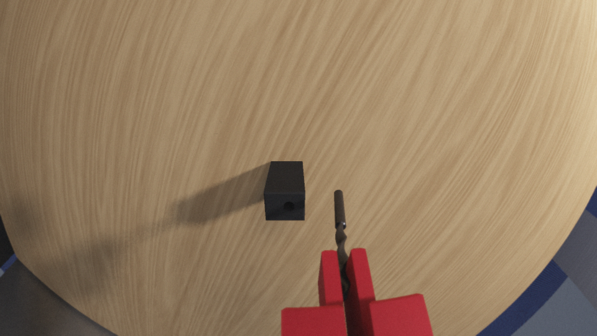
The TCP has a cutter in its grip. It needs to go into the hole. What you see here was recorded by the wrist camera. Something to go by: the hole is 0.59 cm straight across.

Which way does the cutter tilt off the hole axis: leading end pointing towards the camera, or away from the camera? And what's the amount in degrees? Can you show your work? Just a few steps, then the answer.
If it were straight, the cutter would be seen about 31° from end-on
It's seen about 29° from end-on
Its rear end leans 31 - 29 = 2° towards the camera, so its leading end points away from the camera
Answer: 2° away
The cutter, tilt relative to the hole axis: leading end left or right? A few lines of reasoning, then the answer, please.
Leading end at (338, 193)
50 mm back along its center line: (342, 264)
If it were straight, that would be at (361, 264)
The difference has a component of 19.0 px left
At about 2.98 px/mm, that's 19.0 / 2.98 = 6.4 mm
Its rear end leans asin(6.4 / 50) = 7° that way, so its leading end points right
Answer: Right
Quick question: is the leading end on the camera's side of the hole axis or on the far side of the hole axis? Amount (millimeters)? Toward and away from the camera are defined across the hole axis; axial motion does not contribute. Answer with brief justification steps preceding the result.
Leading end at (338, 193), hole at (288, 206)
Gap along the axis ≈ 2.7 mm
Pushed straight in, it lands at (337, 190)
Its miss has a component of 9.0 px towards the camera
Scale that way ≈ 1.65 px/mm
Offset = 9.0 / 1.65 = 5.5 mm
Answer: 5.5 mm to the camera's side
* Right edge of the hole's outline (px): (294, 205)
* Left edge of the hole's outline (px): (283, 207)
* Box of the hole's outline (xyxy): [283, 201, 294, 211]
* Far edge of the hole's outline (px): (289, 211)
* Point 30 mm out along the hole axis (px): (287, 243)
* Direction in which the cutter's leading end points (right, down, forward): [0.11, -0.38, 0.92]
